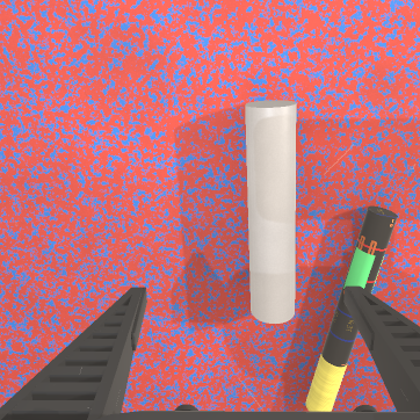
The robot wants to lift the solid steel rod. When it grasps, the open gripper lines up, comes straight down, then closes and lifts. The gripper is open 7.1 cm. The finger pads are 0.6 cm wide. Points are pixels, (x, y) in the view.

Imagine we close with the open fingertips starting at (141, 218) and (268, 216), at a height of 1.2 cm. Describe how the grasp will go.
A finger hits the solid steel rod on the way in.
